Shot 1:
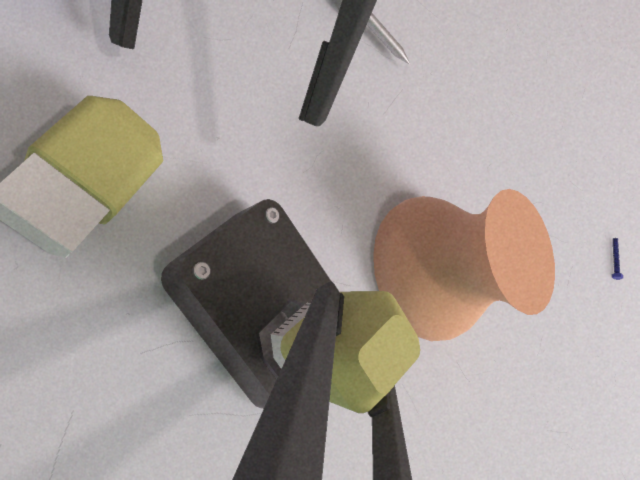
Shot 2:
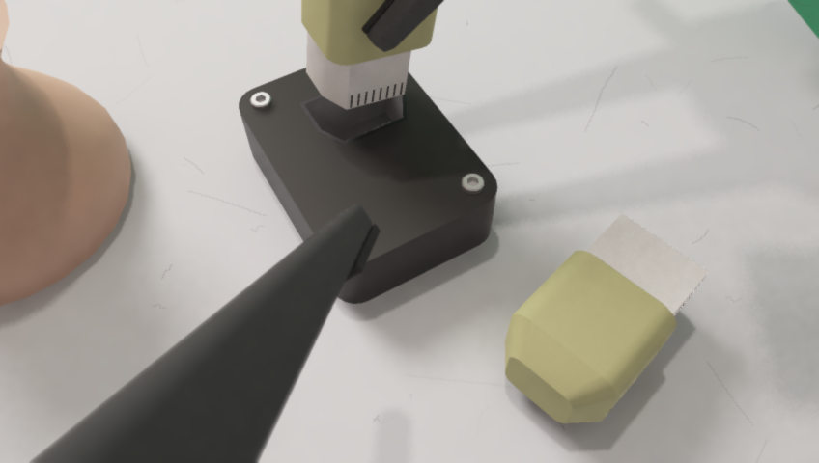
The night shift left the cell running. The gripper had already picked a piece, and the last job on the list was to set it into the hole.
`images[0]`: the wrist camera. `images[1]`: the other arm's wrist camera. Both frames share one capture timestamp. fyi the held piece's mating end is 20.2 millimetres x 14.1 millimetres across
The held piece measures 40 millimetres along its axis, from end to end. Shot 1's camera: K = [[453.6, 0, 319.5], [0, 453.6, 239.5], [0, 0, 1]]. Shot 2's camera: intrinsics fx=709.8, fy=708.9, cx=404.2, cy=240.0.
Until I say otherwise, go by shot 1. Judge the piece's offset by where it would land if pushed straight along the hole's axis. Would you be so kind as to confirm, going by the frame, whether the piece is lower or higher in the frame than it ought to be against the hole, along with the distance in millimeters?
Lower, 1 mm
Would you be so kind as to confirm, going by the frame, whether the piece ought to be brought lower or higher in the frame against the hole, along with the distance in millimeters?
Higher, 1 mm
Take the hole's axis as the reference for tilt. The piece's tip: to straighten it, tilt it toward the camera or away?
Toward, by 7.1°.
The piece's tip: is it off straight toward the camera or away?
Away, by 7.1°.
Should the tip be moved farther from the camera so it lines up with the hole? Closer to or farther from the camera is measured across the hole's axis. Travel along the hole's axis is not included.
yes
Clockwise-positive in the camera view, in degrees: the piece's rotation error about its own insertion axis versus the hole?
1.5°
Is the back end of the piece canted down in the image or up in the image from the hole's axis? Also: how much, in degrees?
down, 5.9°
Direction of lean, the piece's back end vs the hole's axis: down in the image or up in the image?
down
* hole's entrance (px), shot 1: (289, 336)
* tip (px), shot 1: (302, 337)
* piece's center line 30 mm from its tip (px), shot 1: (363, 348)
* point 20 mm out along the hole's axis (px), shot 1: (330, 333)
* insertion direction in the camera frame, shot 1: [-0.60, 0.19, 0.77]
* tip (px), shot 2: (361, 82)
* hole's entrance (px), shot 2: (359, 108)
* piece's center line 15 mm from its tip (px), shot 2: (367, 25)
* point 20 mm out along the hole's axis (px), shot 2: (353, 40)
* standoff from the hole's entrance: 8 mm
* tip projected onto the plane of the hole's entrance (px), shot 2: (363, 106)
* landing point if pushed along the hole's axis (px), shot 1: (287, 338)
